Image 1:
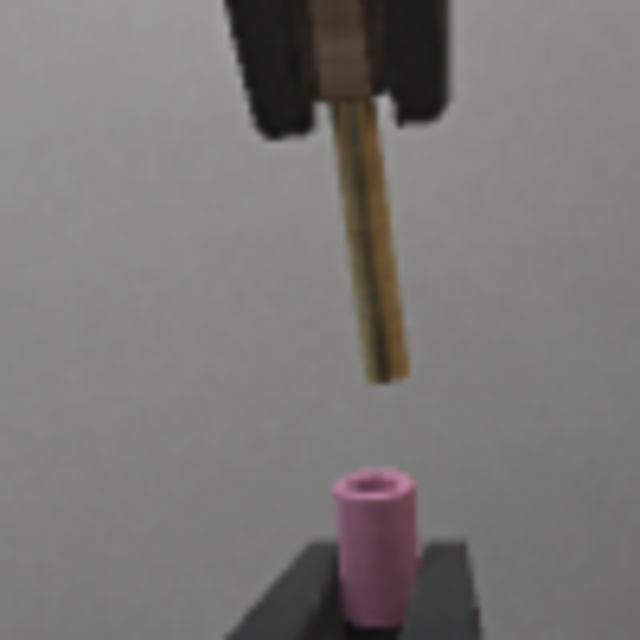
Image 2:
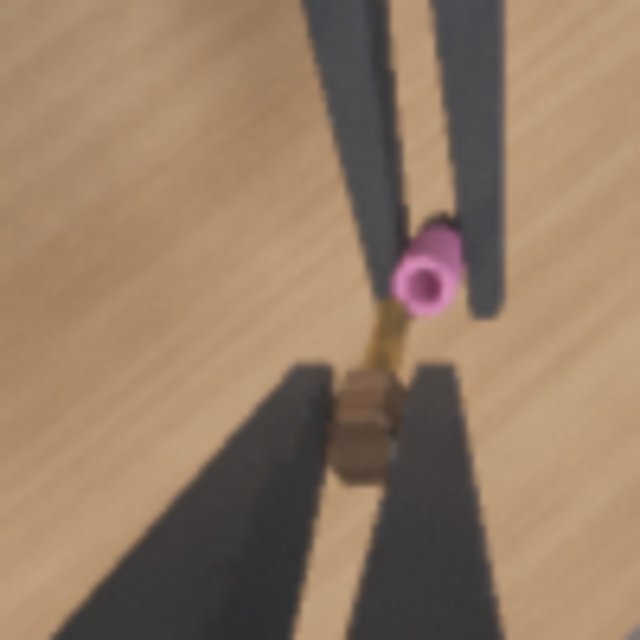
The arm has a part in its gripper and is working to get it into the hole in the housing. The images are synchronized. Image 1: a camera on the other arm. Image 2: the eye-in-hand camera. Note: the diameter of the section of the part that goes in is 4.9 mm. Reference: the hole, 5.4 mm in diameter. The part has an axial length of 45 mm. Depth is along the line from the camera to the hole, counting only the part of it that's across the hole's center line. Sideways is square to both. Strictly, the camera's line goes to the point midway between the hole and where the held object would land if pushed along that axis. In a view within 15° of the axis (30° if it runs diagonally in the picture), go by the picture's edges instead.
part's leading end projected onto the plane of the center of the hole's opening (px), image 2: (407, 284)
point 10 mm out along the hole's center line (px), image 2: (413, 311)
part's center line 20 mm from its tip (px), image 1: (363, 191)
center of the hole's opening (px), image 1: (373, 482)
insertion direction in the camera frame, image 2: [0.05, -0.21, 0.98]
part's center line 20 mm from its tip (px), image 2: (381, 368)

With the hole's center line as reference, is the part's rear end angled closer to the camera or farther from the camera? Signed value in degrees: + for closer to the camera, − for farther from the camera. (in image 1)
-1

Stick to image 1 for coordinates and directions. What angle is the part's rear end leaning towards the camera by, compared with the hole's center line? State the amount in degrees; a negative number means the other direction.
-1
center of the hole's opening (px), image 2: (423, 287)
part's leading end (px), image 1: (388, 376)

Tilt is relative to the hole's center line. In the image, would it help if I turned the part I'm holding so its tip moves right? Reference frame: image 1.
No

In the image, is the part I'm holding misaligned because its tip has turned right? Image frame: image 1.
Yes
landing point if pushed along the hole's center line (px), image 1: (394, 484)
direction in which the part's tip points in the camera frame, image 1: [0.10, 0.97, 0.23]
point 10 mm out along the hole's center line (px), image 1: (368, 395)
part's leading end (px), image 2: (394, 313)
